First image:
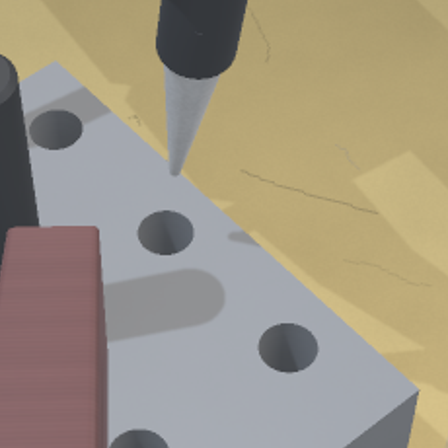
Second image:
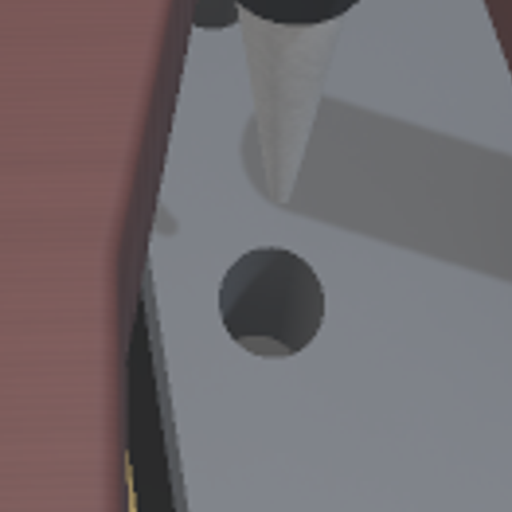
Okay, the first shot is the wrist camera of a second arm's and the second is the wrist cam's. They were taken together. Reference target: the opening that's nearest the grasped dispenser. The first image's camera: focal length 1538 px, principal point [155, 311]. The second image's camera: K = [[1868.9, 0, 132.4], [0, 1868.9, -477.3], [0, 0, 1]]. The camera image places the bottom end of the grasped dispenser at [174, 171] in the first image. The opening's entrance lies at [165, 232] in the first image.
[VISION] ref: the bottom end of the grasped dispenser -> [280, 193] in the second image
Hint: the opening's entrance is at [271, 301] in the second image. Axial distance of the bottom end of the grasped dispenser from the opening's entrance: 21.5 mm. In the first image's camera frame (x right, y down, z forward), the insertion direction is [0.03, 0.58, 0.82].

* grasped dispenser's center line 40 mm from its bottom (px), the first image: [198, 32]
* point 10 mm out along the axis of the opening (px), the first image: [164, 198]
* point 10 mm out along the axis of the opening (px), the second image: [276, 274]
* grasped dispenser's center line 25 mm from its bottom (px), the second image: [289, 41]
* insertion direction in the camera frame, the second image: [0.02, 0.60, 0.80]
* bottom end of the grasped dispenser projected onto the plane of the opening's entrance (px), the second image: [270, 259]
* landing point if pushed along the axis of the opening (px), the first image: [176, 247]
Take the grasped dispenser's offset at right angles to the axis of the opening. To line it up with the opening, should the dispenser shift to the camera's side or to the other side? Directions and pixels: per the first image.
the other side
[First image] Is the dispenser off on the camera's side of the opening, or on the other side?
the camera's side
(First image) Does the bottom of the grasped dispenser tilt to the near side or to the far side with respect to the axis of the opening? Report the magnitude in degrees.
far side, 10°
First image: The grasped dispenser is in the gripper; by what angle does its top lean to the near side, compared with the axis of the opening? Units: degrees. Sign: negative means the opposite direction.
10
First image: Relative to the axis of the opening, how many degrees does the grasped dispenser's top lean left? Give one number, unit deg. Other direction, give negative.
-6
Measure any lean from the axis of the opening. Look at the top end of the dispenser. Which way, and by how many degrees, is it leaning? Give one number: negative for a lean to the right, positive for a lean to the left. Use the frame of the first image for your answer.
-6°
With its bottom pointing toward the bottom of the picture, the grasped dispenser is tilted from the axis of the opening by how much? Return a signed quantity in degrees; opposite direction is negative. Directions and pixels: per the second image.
11
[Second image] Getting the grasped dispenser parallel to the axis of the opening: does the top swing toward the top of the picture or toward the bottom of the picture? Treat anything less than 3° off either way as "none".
down
